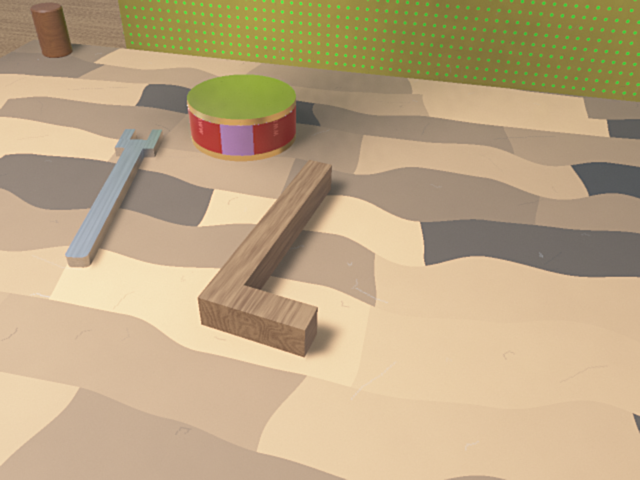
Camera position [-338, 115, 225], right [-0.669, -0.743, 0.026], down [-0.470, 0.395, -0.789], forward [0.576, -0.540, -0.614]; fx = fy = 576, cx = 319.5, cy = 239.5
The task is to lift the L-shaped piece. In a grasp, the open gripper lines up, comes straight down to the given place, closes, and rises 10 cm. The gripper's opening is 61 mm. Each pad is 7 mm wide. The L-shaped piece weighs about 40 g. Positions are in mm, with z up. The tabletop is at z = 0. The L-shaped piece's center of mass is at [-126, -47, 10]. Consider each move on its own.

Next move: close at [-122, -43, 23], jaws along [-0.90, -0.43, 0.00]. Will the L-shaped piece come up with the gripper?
No.

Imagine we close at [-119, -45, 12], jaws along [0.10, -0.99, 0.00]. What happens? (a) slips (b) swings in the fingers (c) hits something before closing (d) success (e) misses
c

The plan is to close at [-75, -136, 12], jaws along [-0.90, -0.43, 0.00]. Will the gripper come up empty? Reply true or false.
true
